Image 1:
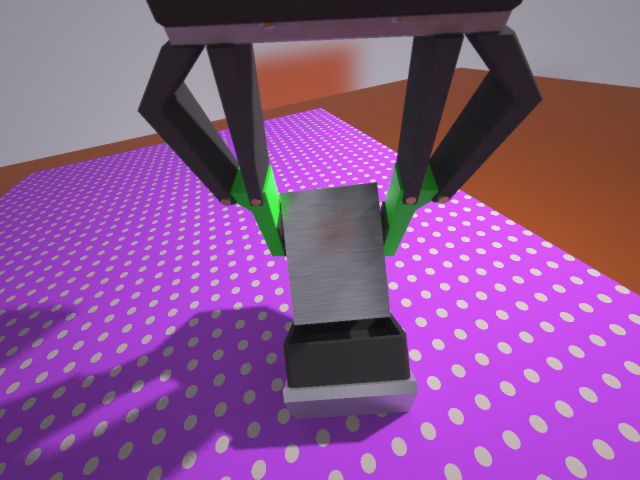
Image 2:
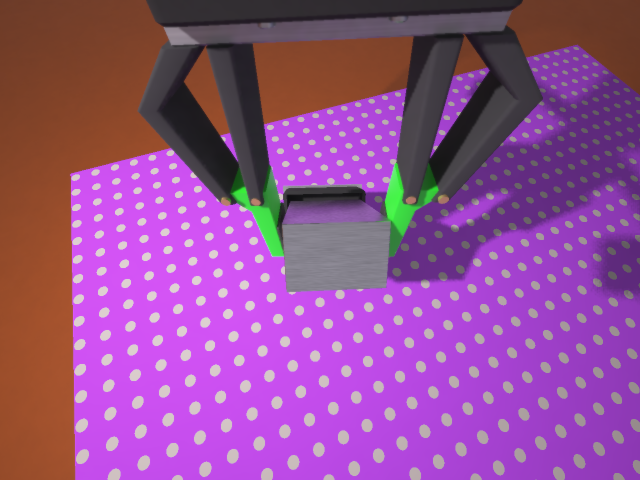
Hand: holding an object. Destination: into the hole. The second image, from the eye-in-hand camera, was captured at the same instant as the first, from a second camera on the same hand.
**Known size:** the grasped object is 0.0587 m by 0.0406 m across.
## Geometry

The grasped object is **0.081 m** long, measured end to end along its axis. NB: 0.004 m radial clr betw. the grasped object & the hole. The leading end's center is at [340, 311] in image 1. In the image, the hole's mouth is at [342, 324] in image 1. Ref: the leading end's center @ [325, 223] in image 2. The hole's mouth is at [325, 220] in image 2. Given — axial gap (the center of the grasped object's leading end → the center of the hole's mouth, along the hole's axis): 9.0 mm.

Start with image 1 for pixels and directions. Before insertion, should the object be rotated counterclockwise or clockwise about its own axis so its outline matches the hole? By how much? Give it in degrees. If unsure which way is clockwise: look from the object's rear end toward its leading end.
0°
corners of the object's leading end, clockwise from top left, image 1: [302, 306], [378, 299], [390, 317], [294, 325]
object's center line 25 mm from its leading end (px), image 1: [337, 274]
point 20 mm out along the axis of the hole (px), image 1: [339, 295]
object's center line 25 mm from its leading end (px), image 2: [328, 231]
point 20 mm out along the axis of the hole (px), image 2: [326, 226]
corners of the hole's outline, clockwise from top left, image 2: [286, 194], [362, 192], [360, 244], [289, 247]
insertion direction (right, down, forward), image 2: [-0.06, -0.30, 0.95]
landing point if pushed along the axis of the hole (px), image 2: [325, 221]
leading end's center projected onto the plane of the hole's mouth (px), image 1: [342, 323]
